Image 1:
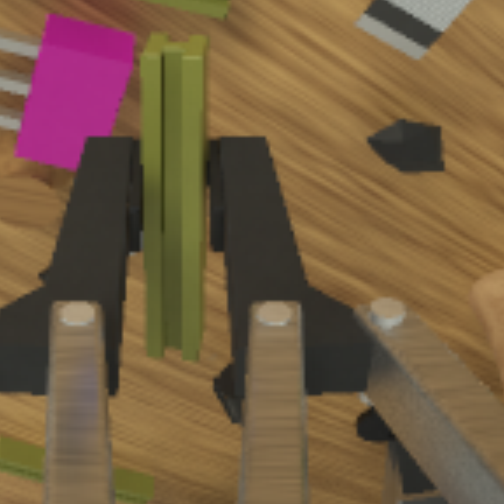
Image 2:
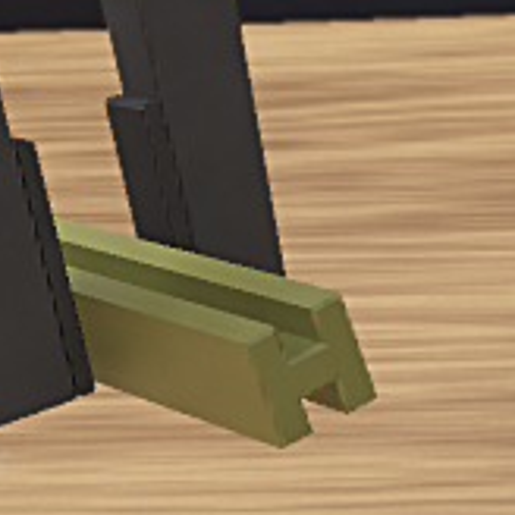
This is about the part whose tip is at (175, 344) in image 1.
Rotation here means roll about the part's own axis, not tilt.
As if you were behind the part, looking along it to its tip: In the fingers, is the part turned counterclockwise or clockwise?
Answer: clockwise

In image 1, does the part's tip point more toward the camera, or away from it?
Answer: away
